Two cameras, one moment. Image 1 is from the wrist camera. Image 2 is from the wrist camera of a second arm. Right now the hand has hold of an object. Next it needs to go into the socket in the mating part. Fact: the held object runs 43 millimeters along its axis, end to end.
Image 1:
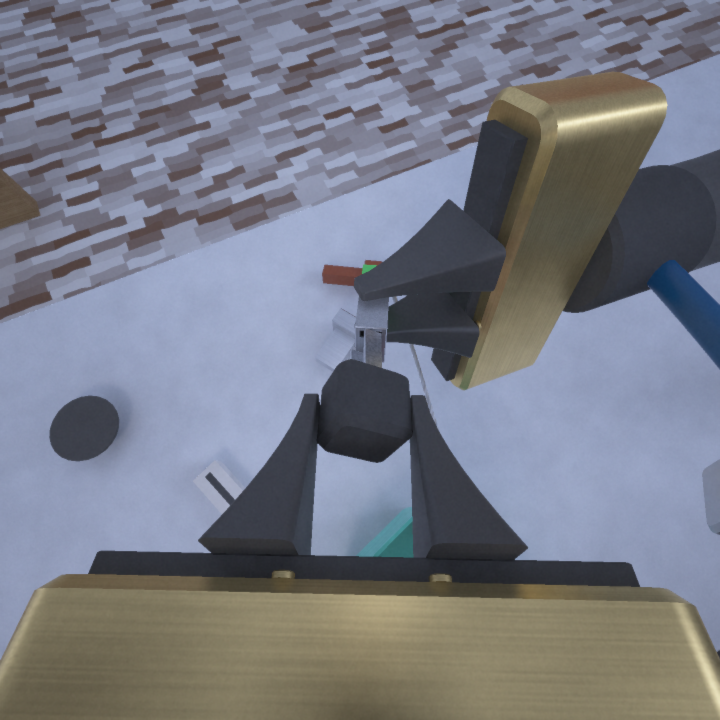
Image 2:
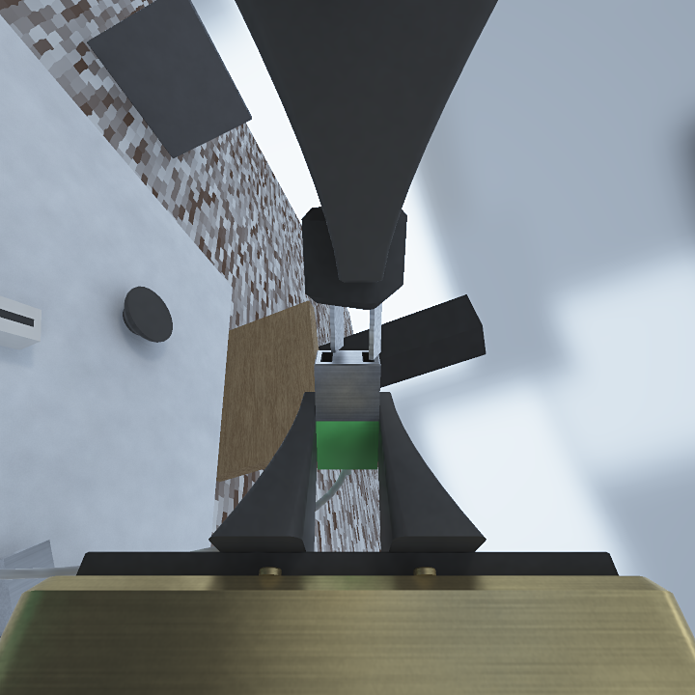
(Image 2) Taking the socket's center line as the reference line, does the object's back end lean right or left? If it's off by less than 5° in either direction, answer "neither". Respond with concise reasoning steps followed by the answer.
Tip at (355,353)
20 mm back along its center line: (356,291)
If it were straight, that would be at (356,290)
The difference has a component of 0.2 px left
At about 3.41 px/mm, that's 0.2 / 3.41 = 0.1 mm
Its back end leans asin(0.1 / 20) = 0° that way
Final answer: neither
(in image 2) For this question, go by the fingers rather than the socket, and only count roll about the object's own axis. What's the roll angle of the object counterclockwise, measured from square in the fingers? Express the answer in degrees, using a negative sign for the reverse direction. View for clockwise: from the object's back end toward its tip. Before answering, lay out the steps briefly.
Across its tip, its midline runs from (335,349) to (377,357)
Square in the fingers, that would run from (333,353) to (378,353)
So it's rolled about 25° clockwise
Final answer: -25
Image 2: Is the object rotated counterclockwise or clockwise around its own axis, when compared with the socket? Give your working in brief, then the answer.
Across its tip, its midline runs from (335,349) to (377,357)
Matched to the socket, that would run from (333,353) to (378,353)
So it's rolled about 25° clockwise
Final answer: clockwise
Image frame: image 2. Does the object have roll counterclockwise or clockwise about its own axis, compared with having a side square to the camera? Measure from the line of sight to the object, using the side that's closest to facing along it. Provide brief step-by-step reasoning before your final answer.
Across its tip, its midline runs from (335,349) to (377,357)
Square to the camera, that would run from (333,353) to (378,353)
So it's rolled about 23° clockwise
Final answer: clockwise
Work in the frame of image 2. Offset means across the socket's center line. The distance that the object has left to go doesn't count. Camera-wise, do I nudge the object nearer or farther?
nearer
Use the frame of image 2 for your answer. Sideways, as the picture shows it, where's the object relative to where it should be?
Too far right
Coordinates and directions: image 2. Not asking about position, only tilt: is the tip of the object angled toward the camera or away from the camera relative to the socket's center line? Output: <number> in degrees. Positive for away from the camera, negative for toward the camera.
+4
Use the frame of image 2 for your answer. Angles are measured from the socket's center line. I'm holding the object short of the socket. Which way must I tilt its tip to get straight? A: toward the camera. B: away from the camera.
A
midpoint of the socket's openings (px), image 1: (370,346)
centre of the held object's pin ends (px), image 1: (365,342)
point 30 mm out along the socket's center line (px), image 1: (364,412)
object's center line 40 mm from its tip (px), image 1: (363,436)
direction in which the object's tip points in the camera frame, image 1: [0.02, -0.77, 0.64]
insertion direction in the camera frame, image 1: [0.08, -0.76, 0.64]
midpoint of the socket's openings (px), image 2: (347,356)
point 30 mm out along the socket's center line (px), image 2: (347,257)
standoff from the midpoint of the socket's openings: 0.5 mm
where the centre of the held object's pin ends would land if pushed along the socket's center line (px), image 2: (355,354)
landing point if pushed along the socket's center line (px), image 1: (365,341)
